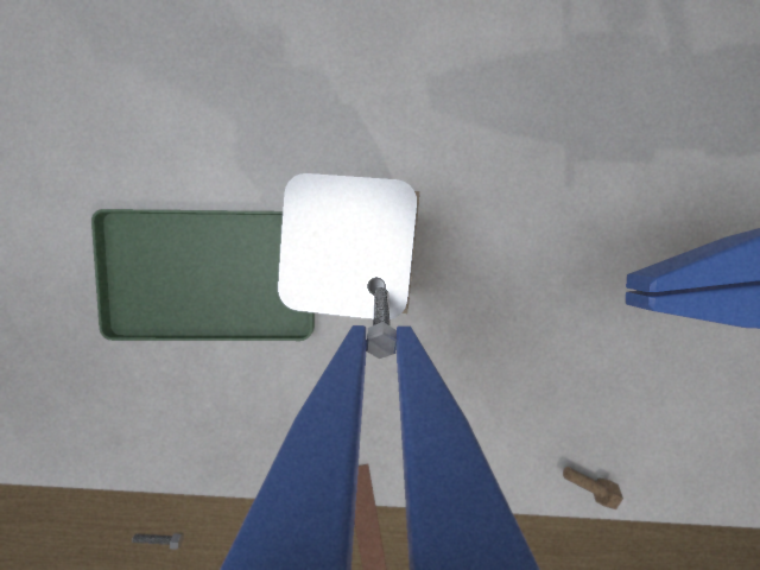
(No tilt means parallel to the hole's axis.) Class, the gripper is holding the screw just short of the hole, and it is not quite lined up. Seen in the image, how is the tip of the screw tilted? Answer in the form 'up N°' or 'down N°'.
up 22°
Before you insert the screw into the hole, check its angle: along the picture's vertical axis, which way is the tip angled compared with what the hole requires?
Up
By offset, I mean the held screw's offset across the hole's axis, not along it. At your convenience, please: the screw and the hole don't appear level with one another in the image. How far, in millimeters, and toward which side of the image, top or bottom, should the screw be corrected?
Toward the top, 3.6 mm
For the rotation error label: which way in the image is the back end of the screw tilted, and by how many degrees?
Right, 5°
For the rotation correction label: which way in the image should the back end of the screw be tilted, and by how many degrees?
Left, 5°
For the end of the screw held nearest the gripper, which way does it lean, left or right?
right
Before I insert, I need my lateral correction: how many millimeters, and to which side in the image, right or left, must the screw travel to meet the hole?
3.2 mm, left
